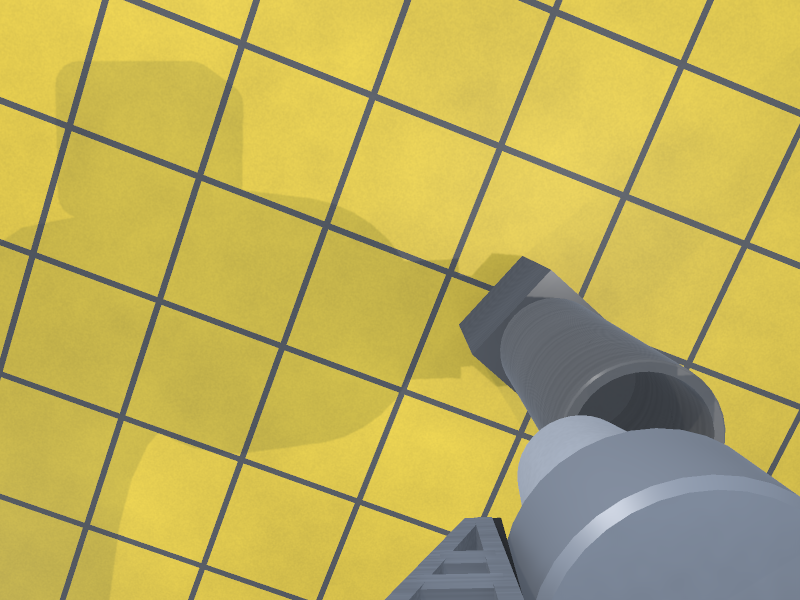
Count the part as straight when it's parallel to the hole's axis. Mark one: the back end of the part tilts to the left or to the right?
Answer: right
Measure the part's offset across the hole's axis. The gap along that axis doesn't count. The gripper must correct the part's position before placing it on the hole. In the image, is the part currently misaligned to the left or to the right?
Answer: To the left
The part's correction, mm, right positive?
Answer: 14.2 mm
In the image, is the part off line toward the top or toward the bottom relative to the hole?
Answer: Toward the bottom
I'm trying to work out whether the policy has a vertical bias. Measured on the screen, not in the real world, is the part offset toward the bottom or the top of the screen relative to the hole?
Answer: Bottom
